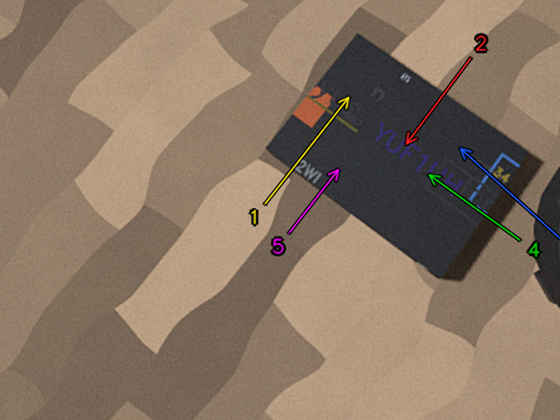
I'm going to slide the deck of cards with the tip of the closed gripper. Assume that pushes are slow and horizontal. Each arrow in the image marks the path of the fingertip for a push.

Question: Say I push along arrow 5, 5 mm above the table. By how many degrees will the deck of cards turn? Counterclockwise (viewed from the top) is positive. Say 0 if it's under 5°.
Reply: -16
